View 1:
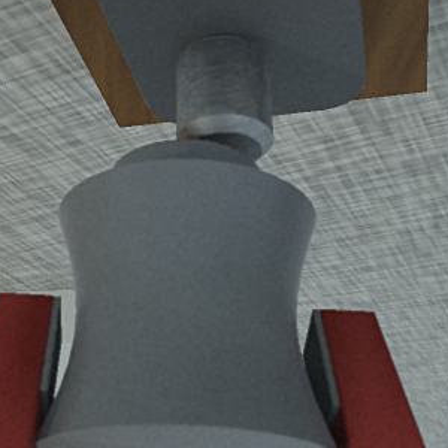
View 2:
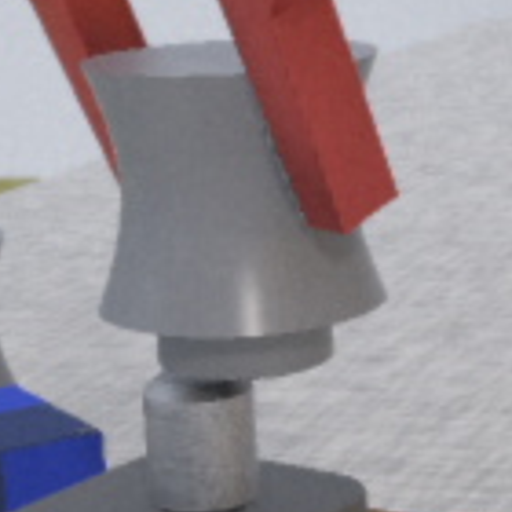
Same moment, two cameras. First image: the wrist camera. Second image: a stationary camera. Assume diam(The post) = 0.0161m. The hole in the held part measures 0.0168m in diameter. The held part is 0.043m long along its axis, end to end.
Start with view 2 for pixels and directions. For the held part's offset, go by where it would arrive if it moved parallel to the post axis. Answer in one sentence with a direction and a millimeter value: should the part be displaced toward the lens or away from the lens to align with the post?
It should be displaced 2 mm away from the lens.
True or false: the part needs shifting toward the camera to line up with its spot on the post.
False
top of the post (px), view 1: (225, 151)
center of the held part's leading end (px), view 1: (185, 178)
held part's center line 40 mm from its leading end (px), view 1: (184, 438)
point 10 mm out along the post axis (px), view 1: (226, 206)
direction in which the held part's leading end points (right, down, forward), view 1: [0.05, -0.80, 0.60]
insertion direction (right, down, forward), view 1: [0.04, -0.80, 0.60]
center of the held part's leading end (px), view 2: (246, 356)
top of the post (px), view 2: (196, 374)
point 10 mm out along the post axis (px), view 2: (192, 306)
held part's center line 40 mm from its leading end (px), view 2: (230, 76)
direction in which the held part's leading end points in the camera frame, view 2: [0.05, 0.97, 0.24]
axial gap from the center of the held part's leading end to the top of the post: 3 mm
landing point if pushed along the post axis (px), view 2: (247, 375)
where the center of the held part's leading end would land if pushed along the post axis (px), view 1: (185, 164)
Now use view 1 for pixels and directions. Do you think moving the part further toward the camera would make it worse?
No
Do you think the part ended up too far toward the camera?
No
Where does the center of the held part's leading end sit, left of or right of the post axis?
left
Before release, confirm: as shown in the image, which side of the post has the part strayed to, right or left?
Left
